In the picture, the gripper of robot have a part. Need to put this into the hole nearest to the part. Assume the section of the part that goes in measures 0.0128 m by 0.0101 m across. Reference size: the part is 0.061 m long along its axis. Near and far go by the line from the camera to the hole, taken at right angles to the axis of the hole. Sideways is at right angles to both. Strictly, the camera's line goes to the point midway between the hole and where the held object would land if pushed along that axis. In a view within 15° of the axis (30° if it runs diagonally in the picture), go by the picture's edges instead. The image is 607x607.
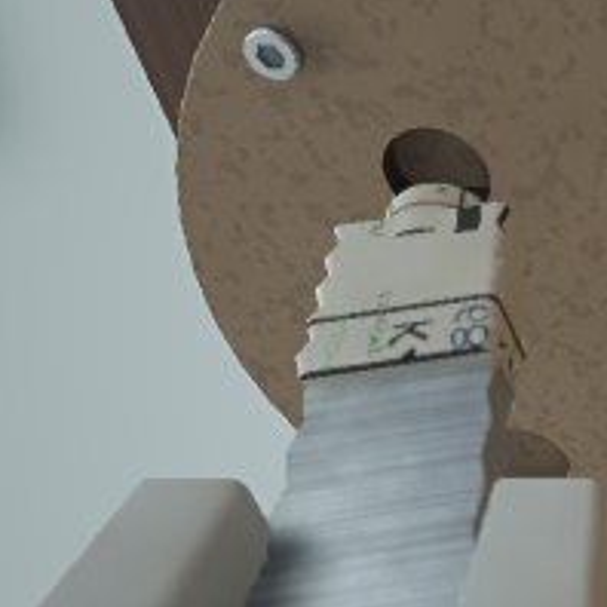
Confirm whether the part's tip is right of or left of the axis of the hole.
Right
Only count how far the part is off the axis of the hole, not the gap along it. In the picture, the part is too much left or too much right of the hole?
Too much right
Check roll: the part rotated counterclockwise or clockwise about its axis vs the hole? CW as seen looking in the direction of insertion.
Counterclockwise
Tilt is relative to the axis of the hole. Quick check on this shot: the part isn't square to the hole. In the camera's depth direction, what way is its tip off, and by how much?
Toward the camera, 3°
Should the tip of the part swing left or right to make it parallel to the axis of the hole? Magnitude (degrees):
Right, 11 degrees
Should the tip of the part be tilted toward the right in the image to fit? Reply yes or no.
yes
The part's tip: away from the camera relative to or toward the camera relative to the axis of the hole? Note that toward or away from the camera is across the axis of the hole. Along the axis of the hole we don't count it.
Toward
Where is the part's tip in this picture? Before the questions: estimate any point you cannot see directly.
[442, 221]
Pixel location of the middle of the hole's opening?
[437, 175]
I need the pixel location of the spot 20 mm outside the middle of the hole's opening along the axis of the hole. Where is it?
[388, 259]
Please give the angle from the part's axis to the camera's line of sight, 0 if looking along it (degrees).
42 degrees
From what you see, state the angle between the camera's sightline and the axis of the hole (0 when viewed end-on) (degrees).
35 degrees
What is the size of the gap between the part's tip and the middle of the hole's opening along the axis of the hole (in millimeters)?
12.6 mm
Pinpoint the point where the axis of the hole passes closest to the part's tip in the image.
[408, 225]
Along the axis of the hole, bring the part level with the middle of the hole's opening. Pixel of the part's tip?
[468, 171]
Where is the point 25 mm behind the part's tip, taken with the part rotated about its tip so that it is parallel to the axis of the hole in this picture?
[372, 352]
